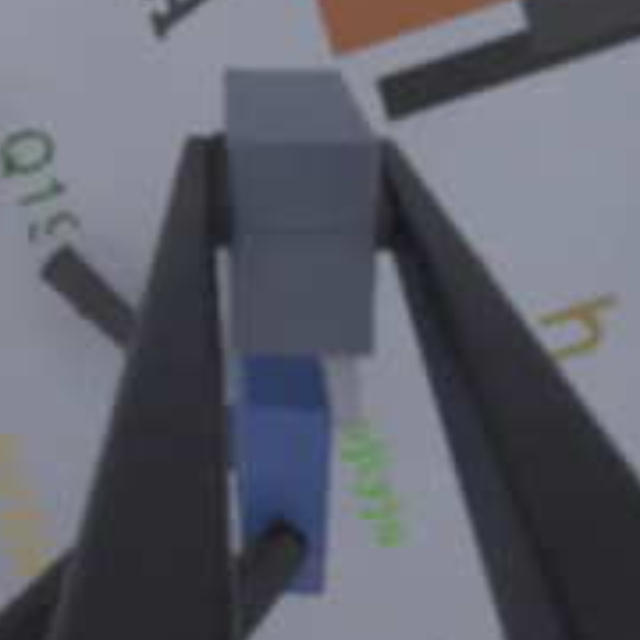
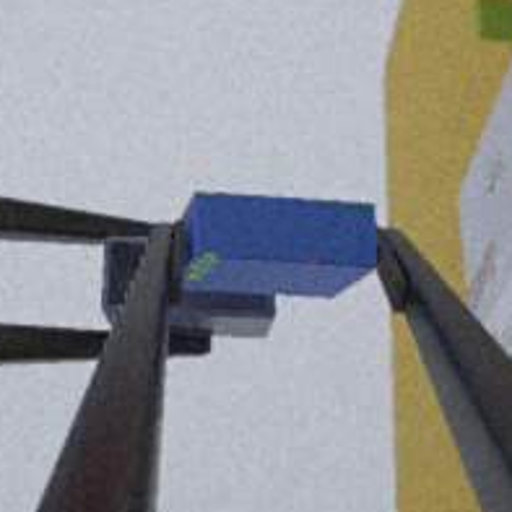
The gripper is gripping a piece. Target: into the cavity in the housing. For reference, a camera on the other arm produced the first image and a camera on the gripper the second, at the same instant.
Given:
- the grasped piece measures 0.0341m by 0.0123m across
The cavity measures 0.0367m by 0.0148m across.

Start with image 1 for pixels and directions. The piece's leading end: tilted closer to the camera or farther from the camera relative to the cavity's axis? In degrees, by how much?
8 degrees closer

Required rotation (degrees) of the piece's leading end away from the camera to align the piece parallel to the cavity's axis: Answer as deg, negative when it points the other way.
+8
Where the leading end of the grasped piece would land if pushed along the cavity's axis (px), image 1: [281, 256]
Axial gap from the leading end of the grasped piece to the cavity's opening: 13.0 mm
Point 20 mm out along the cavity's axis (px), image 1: [288, 427]
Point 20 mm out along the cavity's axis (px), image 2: [187, 254]
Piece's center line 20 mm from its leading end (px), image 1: [276, 449]
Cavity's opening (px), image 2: [188, 275]

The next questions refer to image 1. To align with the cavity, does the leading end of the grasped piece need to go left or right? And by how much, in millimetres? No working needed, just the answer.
1.3 mm right
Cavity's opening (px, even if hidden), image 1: [290, 293]
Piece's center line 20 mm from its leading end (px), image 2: [272, 243]
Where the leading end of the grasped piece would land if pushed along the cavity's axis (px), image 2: [248, 278]

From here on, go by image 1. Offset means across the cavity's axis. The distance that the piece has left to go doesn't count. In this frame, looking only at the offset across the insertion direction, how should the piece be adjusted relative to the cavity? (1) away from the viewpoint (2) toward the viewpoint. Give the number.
2

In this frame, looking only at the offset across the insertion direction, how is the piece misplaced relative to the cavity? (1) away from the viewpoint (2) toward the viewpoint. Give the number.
1

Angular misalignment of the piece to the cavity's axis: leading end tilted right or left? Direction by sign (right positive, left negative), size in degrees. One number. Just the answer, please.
+1
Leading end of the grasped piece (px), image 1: [280, 337]
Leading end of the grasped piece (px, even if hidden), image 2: [251, 265]
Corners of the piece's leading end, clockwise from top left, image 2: [176, 234], [325, 244], [328, 296], [175, 286]

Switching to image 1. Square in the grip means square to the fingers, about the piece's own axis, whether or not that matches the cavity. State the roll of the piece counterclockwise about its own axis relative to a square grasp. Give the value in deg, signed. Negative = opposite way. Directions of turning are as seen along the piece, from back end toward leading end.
0

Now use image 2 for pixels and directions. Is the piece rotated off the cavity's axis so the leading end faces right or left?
Left
